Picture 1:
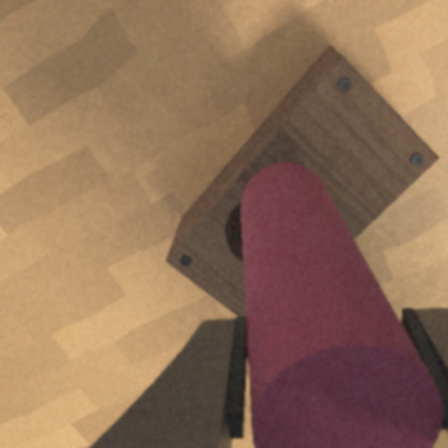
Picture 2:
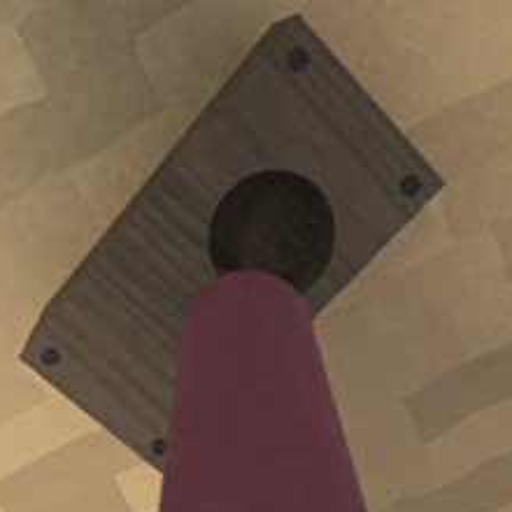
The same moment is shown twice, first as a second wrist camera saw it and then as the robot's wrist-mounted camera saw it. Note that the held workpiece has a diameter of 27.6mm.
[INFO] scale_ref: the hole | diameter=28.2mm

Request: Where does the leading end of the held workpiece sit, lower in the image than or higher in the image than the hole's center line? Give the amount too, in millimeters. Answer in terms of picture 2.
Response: 16.2 mm lower
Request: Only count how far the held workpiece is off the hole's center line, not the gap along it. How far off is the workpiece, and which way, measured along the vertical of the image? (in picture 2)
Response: 16.2 mm toward the bottom
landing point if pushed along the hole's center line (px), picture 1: [283, 188]
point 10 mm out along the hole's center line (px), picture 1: [264, 243]
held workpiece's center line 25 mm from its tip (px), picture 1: [292, 233]
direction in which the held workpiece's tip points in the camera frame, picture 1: [-0.04, -0.48, 0.88]
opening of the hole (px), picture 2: [271, 239]
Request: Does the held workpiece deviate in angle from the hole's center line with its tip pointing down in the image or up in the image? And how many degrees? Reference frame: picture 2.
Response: 3° up
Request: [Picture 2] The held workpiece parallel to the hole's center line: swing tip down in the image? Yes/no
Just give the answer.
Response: yes
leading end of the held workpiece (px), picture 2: [245, 337]
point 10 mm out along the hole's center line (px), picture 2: [276, 248]
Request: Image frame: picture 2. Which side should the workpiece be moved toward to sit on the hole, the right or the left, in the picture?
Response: right
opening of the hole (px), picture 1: [264, 232]
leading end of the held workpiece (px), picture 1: [284, 206]
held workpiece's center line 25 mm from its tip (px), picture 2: [249, 381]
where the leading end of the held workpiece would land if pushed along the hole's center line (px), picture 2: [239, 313]
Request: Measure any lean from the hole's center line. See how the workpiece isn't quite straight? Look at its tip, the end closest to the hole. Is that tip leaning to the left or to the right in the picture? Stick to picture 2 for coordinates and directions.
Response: Right
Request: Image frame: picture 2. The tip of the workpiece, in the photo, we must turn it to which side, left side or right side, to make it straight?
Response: left
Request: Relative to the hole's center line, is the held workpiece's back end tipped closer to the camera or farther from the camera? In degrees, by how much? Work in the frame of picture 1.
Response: 2° closer
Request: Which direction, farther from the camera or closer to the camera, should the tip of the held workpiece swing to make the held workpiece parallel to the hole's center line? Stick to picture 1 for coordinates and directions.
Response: closer
